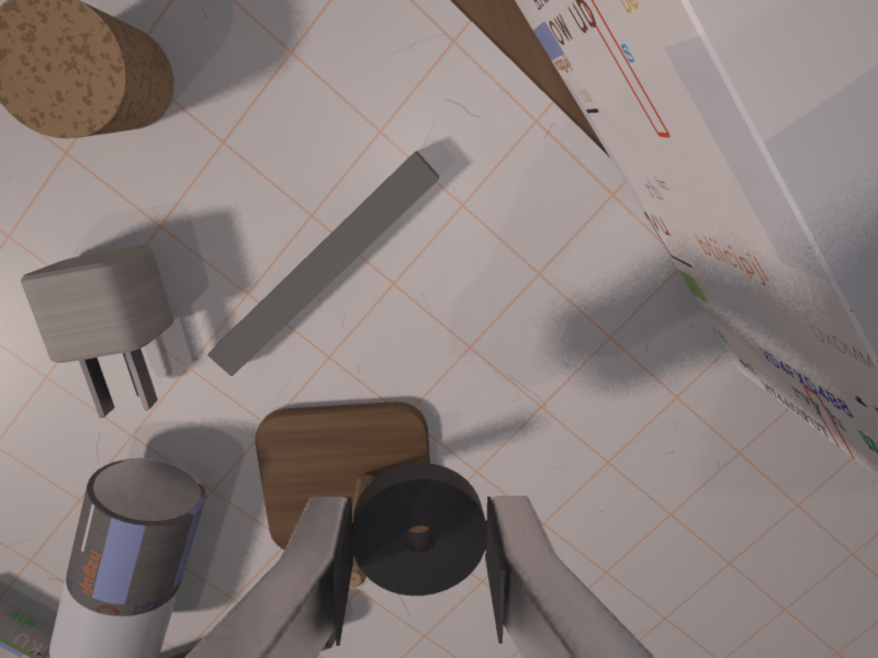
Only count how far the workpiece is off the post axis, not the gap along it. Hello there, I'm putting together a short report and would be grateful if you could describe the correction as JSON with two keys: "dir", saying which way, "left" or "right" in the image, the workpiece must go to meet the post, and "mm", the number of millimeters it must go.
{"dir": "left", "mm": 14.5}
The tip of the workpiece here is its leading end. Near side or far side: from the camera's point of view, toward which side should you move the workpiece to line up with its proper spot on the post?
Far side
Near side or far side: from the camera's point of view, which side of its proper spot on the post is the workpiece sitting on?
Near side
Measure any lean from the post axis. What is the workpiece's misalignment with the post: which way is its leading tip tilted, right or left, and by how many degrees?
Left, 3.4 degrees
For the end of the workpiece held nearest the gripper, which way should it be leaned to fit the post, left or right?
left
